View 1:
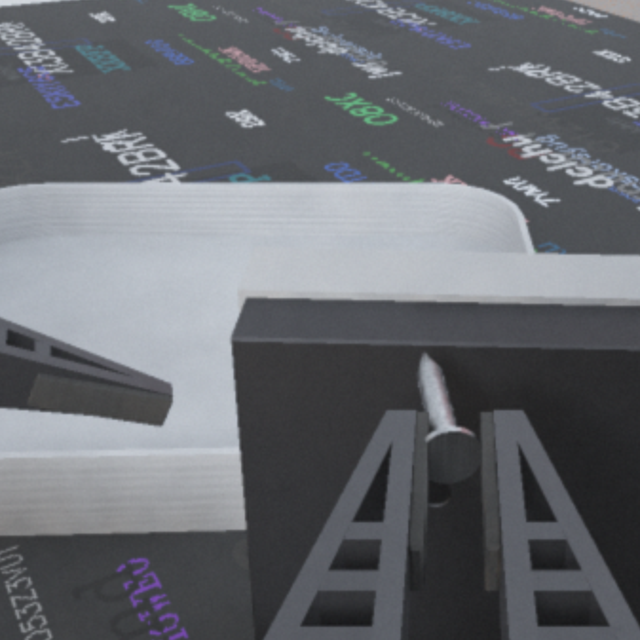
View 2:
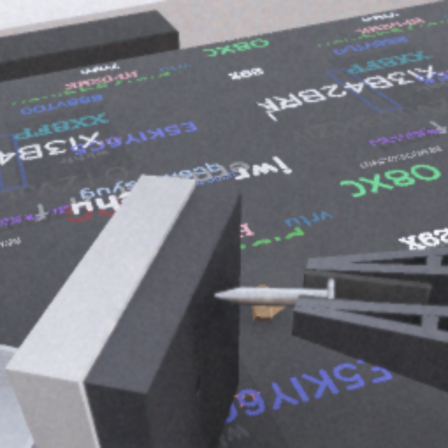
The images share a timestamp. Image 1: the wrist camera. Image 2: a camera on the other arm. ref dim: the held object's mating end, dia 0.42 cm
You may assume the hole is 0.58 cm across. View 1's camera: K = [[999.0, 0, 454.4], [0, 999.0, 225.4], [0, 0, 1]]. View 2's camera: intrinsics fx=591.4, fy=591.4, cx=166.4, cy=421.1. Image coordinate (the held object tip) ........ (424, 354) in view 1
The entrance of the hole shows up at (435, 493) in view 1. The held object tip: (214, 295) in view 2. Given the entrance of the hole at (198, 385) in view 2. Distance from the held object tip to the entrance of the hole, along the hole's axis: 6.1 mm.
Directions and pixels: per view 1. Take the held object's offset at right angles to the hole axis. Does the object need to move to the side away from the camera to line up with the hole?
Yes
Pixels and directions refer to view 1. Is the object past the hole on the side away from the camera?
No
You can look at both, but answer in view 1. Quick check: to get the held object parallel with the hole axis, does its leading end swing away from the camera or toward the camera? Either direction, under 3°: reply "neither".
neither
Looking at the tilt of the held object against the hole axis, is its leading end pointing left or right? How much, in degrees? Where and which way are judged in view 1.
left, 9°
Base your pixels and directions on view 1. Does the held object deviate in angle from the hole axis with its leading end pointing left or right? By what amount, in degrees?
left, 9°
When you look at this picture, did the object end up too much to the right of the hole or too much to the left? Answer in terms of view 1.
left
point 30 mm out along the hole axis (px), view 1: (432, 618)
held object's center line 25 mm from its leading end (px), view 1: (447, 447)
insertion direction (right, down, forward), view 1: [0.00, -0.42, 0.91]
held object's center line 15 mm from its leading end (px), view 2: (278, 297)
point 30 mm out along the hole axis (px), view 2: (303, 403)
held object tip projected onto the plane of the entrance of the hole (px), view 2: (190, 292)
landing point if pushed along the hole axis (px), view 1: (425, 334)
